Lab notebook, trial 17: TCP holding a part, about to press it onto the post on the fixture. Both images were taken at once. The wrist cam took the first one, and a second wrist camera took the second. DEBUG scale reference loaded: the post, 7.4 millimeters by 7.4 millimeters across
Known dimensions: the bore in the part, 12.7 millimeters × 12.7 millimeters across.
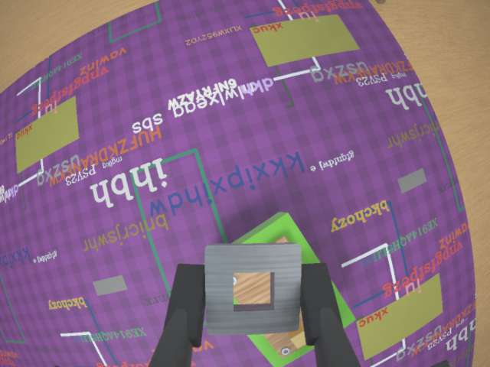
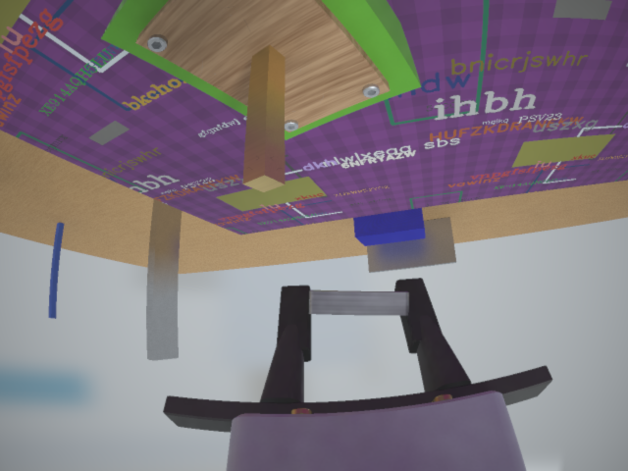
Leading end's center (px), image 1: x=251, y=286
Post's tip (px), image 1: x=300, y=340
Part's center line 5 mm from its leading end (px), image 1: x=253, y=290
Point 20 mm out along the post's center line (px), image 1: x=310, y=362
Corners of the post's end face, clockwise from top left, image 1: x=290, y=339, x=303, y=331, x=310, y=340, x=297, y=348
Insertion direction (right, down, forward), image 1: [0.00, 0.11, 0.99]
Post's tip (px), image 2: x=264, y=184
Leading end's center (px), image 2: x=355, y=292
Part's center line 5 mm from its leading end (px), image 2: x=355, y=307
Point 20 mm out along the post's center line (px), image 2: x=264, y=265
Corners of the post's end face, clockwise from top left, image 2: x=242, y=184, x=264, y=175, x=285, y=184, x=263, y=192
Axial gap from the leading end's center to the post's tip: 24.6 mm
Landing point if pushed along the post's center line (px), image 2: x=350, y=223
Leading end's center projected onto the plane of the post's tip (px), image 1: x=250, y=269

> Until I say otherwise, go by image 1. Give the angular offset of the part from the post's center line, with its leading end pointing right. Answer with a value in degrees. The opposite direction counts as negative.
-5.3

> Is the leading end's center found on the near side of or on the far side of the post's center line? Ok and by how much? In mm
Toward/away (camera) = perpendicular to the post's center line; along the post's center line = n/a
42.8 mm to the near side

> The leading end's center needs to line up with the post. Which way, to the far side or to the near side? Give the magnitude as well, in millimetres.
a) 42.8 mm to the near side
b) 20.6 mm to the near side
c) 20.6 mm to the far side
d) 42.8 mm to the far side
d

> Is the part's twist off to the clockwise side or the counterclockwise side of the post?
clockwise

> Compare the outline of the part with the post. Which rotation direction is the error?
Clockwise

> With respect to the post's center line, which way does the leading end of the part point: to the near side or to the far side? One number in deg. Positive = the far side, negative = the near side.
1.4
